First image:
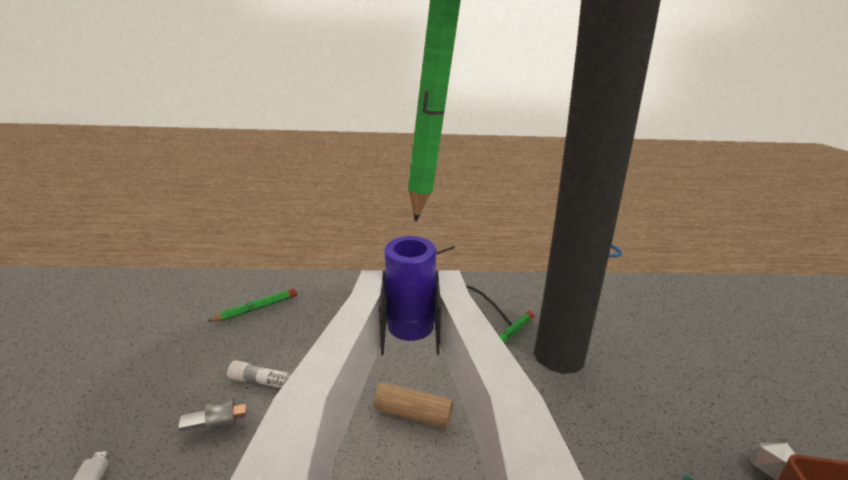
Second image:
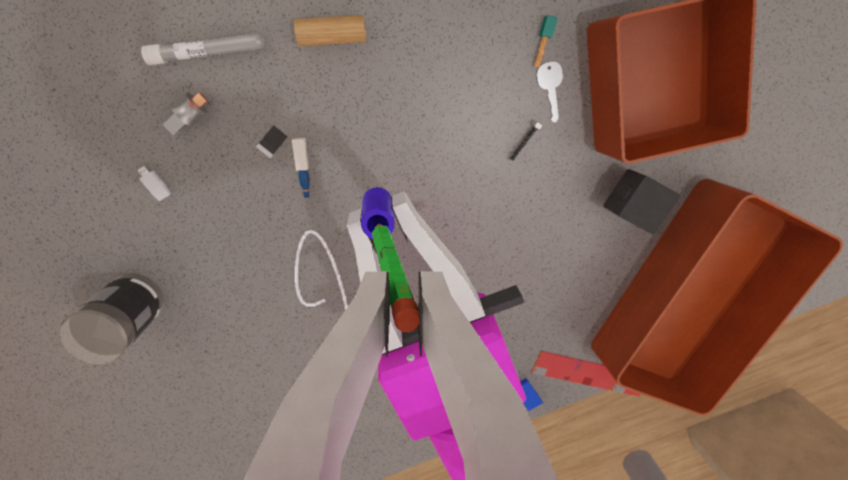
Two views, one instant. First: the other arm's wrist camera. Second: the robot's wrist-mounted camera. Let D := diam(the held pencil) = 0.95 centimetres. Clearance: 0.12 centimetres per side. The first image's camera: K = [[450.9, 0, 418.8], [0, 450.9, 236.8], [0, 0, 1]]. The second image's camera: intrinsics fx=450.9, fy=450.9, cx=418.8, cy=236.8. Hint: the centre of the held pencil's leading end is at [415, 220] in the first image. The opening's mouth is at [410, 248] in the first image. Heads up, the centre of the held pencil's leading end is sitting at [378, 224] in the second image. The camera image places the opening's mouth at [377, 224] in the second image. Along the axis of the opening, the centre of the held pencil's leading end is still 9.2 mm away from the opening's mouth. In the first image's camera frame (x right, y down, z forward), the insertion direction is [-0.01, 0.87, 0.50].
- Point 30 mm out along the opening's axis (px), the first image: [410, 168]
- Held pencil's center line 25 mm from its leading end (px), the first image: [424, 152]
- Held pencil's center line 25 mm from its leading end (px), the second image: [384, 243]
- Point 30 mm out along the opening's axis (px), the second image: [378, 250]
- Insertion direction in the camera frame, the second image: [-0.09, -0.43, 0.90]
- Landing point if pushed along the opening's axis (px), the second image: [378, 217]
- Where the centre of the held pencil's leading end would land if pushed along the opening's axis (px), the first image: [415, 243]

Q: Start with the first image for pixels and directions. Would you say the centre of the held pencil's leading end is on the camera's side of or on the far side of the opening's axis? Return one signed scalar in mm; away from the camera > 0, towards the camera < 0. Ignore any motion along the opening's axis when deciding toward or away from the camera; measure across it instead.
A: 4

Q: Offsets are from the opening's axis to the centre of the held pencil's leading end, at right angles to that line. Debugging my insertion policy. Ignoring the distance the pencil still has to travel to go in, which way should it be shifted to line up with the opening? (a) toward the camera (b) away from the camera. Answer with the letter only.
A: a

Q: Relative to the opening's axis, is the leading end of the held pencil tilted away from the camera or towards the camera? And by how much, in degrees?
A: 0°

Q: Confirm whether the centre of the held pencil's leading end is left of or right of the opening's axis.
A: Right

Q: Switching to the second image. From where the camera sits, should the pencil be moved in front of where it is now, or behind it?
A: behind

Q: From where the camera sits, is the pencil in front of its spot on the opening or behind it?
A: in front
